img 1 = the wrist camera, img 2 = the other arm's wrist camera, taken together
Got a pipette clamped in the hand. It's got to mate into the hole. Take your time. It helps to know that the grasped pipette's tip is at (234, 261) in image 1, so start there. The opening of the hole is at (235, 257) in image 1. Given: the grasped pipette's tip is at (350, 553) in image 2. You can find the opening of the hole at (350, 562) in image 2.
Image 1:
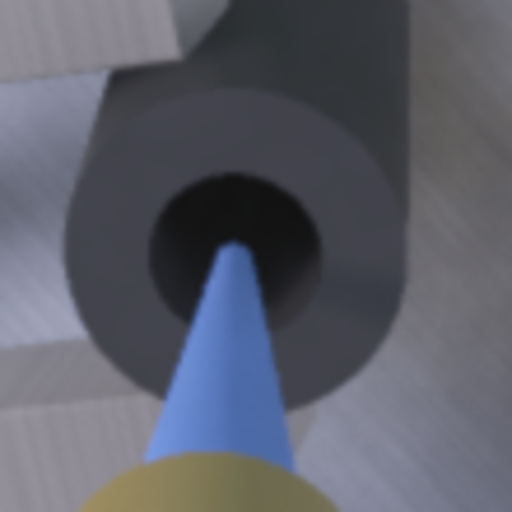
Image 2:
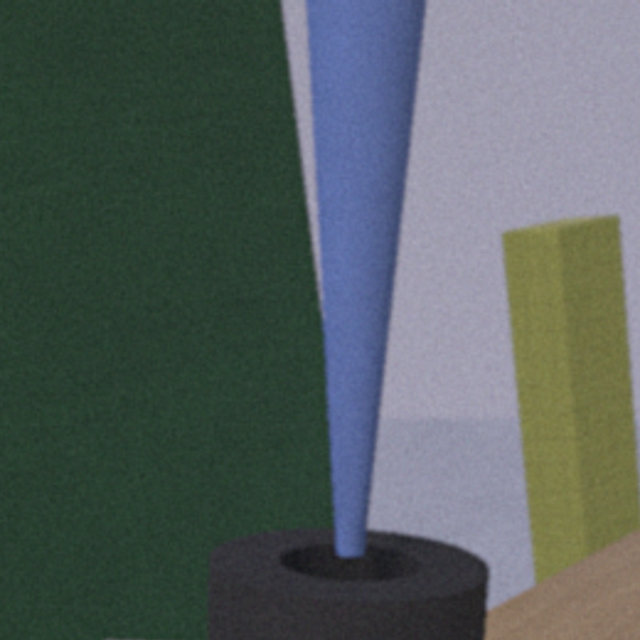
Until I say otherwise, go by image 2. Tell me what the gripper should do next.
It's lined up and straight, so slide it straight in.
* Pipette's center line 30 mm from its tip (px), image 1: (222, 436)
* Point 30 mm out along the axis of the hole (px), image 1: (208, 442)
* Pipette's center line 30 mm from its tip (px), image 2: (362, 137)
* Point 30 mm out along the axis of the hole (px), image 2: (367, 147)
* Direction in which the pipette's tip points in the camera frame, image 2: [-0.05, 0.96, 0.28]
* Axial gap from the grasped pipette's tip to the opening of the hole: 1 mm
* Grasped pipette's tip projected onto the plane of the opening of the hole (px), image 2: (350, 562)
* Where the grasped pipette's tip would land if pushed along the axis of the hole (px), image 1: (235, 257)
